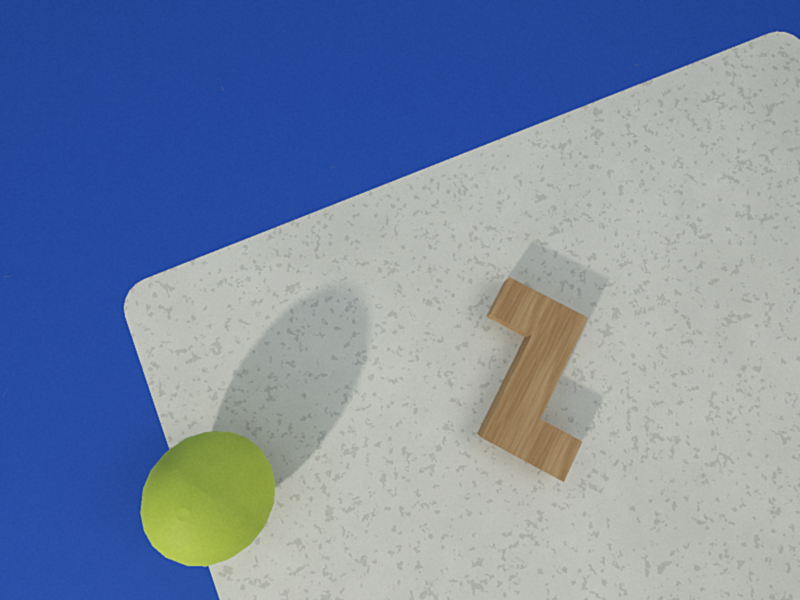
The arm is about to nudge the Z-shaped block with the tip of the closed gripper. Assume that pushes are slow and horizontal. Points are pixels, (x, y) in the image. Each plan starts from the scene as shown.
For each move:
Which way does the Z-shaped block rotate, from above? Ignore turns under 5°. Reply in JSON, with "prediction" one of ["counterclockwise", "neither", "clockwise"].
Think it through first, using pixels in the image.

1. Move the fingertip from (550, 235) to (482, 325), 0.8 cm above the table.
Center of mass: (532, 376)
Looking along the push, its line passes 3.5 cm right of the center of mass.
Pushing on the right turns it counterclockwise.
Answer: {"prediction": "counterclockwise"}

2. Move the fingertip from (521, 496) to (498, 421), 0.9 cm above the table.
Center of mass: (532, 376)
Looking along the push, its line passes 2.3 cm left of the center of mass.
Pushing on the left turns it clockwise.
Answer: {"prediction": "clockwise"}

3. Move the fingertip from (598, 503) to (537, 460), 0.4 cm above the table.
Center of mass: (532, 376)
Looking along the push, its line passes 3.3 cm left of the center of mass.
Pushing on the left turns it clockwise.
Answer: {"prediction": "clockwise"}
